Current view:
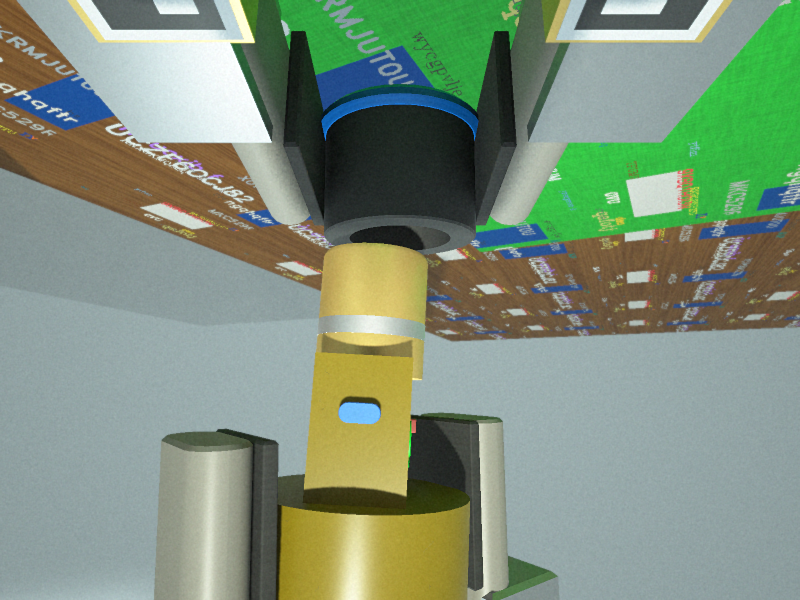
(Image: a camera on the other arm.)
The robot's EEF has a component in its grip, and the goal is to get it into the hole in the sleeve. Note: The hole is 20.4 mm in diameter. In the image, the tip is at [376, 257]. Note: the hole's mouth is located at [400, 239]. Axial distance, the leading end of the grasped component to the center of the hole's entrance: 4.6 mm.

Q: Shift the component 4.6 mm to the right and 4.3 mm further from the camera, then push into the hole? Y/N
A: No. Tilt the component's rear end 3.2° to the right and 2.3° further from the camera, pivoting on its tip. Then make that move, and slide it straight in.
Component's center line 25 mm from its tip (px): [367, 388]
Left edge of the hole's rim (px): [349, 239]
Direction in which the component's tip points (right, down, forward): [0.06, -0.98, 0.18]
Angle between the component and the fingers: 4.7°
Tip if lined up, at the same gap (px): [400, 261]
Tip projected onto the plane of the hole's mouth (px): [376, 233]
